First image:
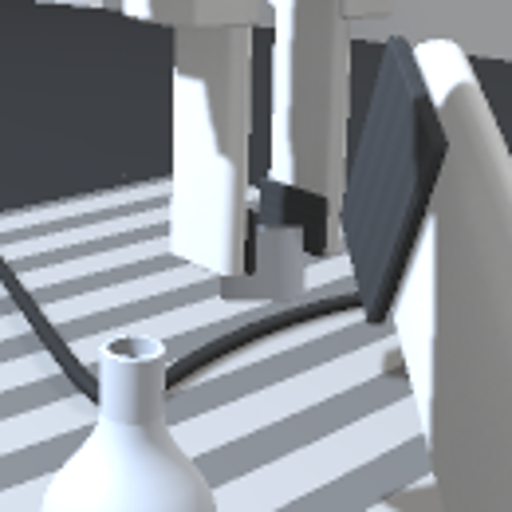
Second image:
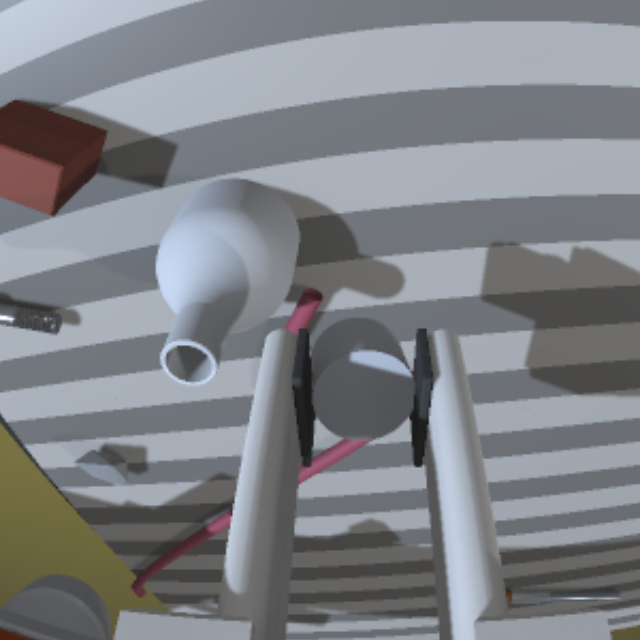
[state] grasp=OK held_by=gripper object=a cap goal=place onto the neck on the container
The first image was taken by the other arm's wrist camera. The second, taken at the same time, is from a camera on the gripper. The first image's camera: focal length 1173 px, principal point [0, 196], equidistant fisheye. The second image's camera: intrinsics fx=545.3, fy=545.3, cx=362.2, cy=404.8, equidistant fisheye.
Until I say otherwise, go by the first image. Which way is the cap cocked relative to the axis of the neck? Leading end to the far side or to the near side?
near side
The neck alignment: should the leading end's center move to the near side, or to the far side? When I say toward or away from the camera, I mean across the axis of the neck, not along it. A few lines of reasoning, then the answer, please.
The first image: leading end at [262, 297], neck at [133, 347]
The second image: leading end at [356, 359], neck at [188, 364]
Let g be the gap along the axis, d the offset away from the first image's camera, and s the offset to the right in the first image
s ≈ 28.0 mm
In the first image it looks 11.7 mm out along the axis: 0.92 g + 0.38 d - 0.02 s = 11.7
In the second image it looks -12.6 mm out along the axis: 0.69 g - 0.71 d + 0.14 s = -12.6
Solving: g = 2.7 mm, d = 25.8 mm
Final answer: near side
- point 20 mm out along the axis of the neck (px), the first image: [135, 257]
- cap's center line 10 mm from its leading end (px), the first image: [261, 254]
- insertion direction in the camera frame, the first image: [0.02, 0.96, 0.26]
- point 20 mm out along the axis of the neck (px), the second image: [166, 429]
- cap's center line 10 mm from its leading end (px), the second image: [361, 382]
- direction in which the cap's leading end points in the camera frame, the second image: [-0.11, -0.52, 0.85]
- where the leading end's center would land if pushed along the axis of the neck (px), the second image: [356, 351]
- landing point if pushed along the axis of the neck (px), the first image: [262, 308]
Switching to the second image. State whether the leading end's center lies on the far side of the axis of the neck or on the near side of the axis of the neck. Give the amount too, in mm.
12.8 mm to the near side
